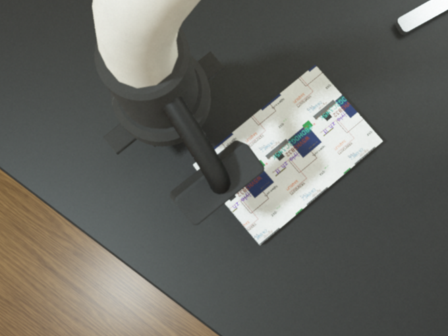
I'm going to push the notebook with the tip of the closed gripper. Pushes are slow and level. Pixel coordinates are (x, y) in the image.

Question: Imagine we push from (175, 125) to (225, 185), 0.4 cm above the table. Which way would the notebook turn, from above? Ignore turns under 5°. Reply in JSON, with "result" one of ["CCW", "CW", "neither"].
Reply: {"result": "CCW"}
